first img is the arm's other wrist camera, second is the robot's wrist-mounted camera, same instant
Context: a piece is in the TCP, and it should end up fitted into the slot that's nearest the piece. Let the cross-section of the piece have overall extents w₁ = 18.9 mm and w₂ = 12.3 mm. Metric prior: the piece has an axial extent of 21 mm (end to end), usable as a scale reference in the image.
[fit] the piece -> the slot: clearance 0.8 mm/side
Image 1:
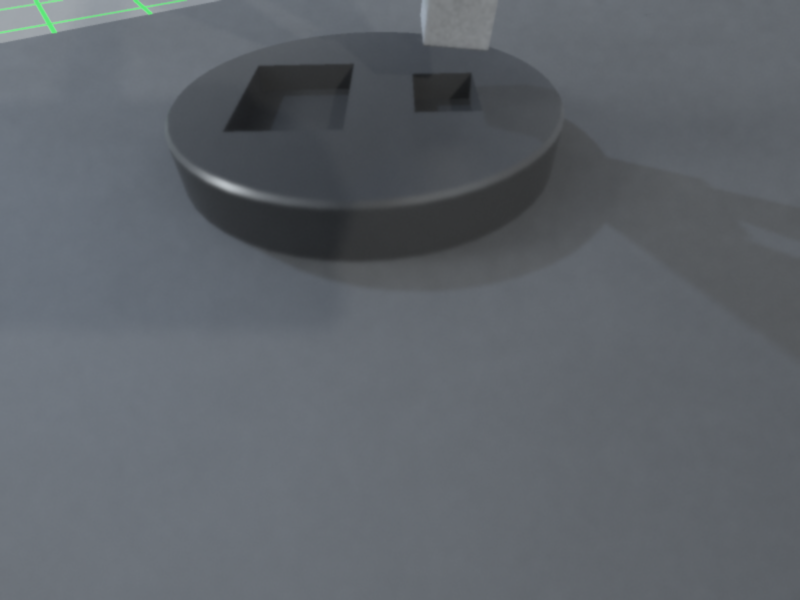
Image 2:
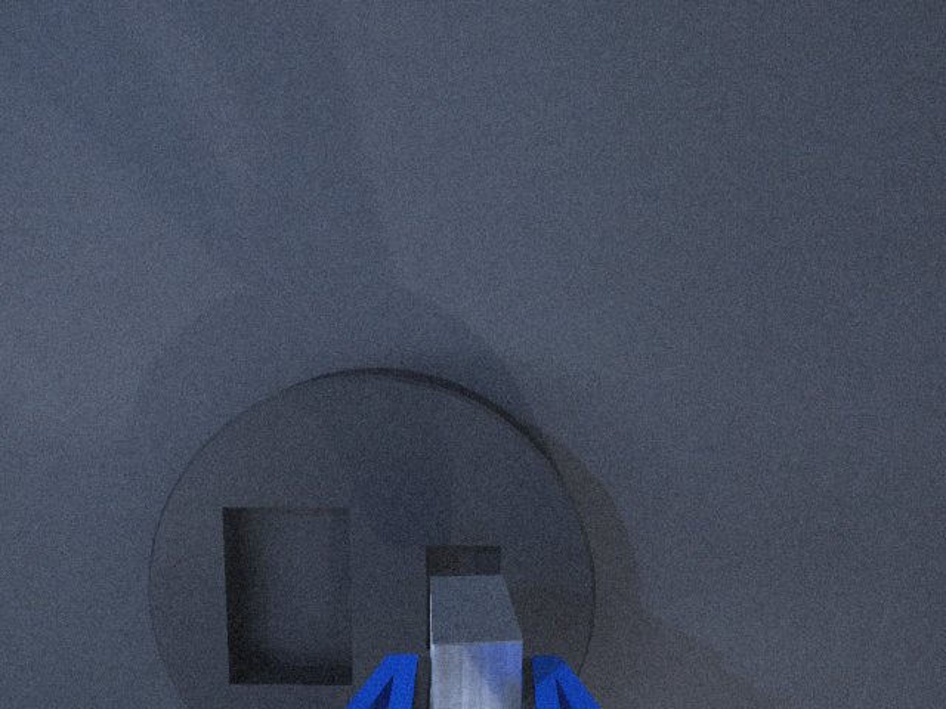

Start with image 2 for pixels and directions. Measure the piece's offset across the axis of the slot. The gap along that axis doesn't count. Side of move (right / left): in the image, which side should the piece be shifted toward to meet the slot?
Left
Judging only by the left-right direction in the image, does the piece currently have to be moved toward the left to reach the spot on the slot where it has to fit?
Yes
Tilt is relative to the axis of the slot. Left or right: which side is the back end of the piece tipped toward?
Right
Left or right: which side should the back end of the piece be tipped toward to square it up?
Left
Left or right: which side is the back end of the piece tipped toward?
Right
